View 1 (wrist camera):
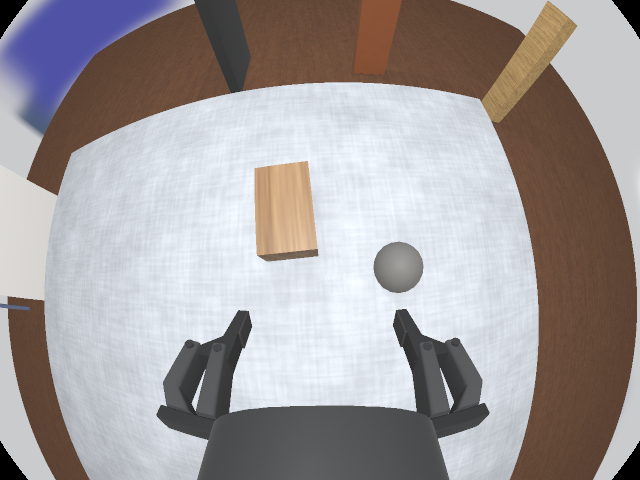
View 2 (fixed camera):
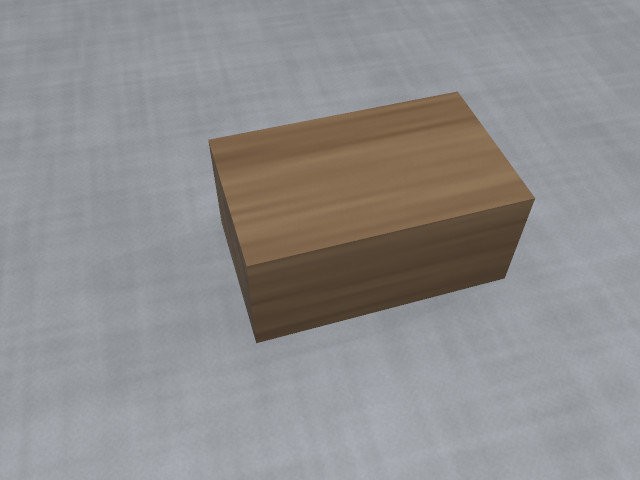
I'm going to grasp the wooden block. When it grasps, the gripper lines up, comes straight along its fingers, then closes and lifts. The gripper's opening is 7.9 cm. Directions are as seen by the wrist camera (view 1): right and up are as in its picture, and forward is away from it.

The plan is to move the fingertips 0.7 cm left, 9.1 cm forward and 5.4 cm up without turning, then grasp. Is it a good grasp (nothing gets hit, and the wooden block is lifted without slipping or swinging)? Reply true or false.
false

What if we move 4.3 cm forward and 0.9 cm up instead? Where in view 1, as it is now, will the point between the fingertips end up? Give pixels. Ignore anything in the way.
(321, 288)

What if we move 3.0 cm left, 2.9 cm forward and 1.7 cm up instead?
(276, 280)
